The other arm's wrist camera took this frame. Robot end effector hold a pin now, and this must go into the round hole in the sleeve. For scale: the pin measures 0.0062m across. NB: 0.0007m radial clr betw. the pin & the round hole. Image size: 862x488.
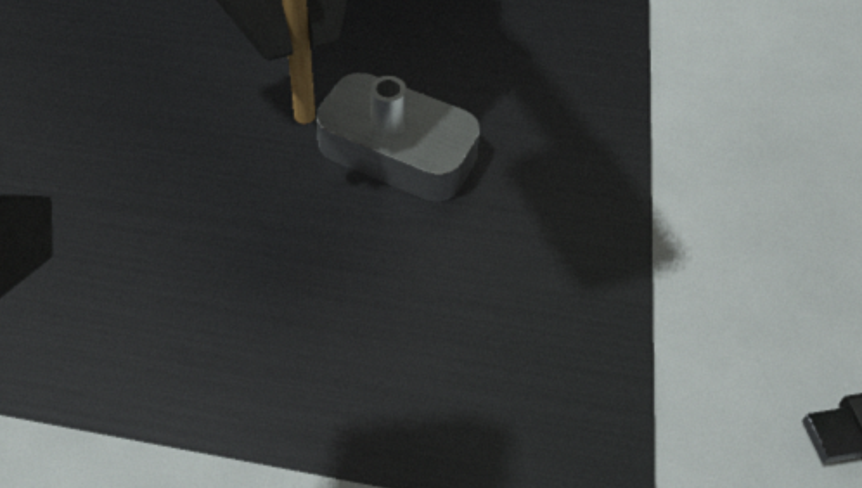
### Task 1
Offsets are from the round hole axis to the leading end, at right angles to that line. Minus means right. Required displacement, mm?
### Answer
-25.8 mm
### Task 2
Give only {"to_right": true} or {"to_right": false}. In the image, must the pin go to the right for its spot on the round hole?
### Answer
{"to_right": true}
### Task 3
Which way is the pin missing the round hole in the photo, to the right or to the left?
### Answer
It's missing it to the left.
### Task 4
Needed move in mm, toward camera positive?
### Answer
-13.2 mm
